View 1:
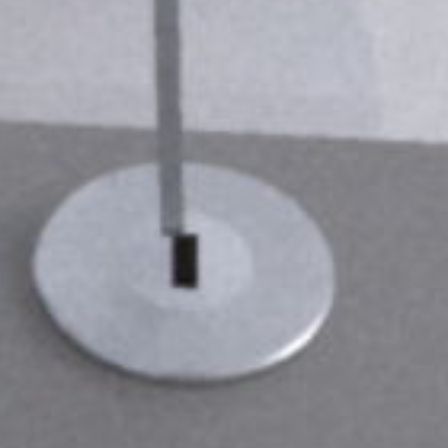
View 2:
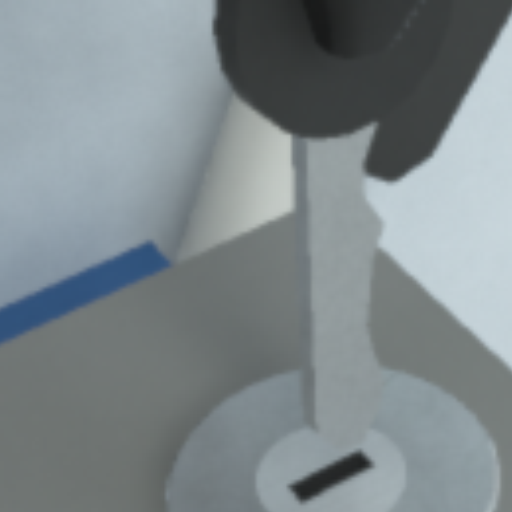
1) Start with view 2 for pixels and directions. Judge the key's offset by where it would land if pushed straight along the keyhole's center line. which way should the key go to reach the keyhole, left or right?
left

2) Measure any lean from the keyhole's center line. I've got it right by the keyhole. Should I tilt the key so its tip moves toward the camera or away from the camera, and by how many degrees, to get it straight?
Tip away from the camera, 7.9°

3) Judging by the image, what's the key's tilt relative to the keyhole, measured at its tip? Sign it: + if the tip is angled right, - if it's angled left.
-4.0°

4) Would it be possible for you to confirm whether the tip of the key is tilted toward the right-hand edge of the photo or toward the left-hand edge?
It is tilted toward the left-hand edge.

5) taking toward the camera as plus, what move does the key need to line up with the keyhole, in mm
+2 mm

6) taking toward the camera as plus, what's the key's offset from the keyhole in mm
-2 mm
